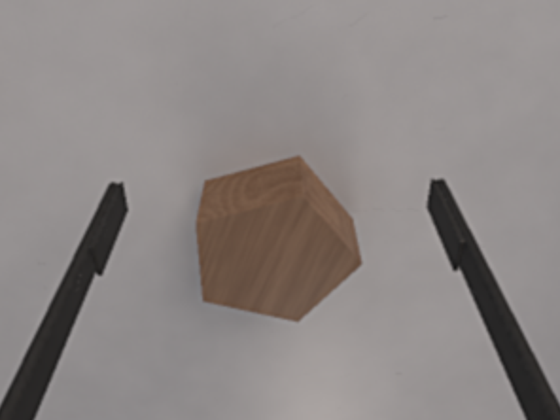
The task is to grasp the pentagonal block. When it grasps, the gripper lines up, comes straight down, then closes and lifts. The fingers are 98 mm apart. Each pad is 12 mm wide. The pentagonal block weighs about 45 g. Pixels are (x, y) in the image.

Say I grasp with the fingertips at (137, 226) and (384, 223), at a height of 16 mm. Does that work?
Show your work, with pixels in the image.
Way in: clear.
The fingers overlap it by 10 mm from their tips.
Width at the pads: 58 mm
Once gripped, the pads press on it about 20° from head-on.
Weight: about 45 g
Center of mass: (272, 240), 11 mm horizontally from the middle of where it's gripped
The pads can hold that.
Answer: Yes
